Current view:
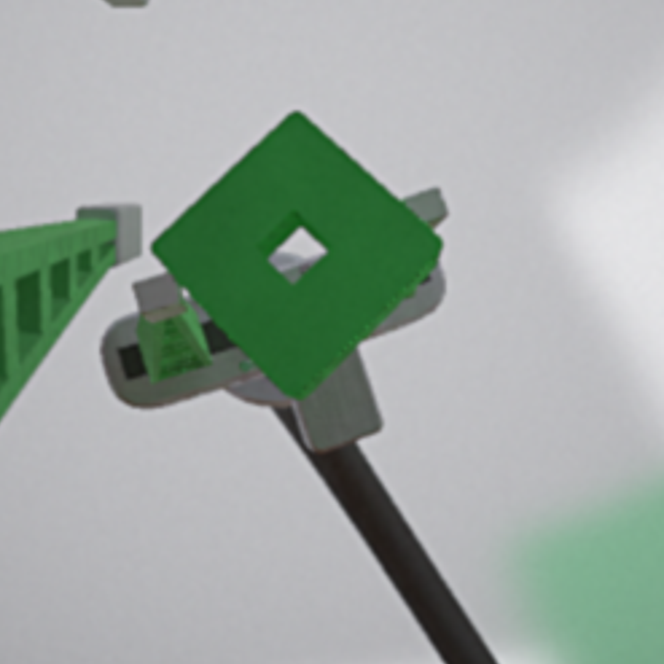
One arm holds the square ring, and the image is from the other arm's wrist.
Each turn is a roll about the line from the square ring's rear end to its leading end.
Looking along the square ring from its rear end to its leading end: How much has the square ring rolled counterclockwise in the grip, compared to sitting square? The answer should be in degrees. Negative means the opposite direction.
-25
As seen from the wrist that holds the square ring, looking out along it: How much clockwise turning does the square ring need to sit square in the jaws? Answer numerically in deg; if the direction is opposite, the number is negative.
-25
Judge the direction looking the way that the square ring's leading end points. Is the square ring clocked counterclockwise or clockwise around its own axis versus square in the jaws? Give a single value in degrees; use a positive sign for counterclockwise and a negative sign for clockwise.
-25
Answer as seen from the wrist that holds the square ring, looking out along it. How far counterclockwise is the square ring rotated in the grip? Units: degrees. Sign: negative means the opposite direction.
-25
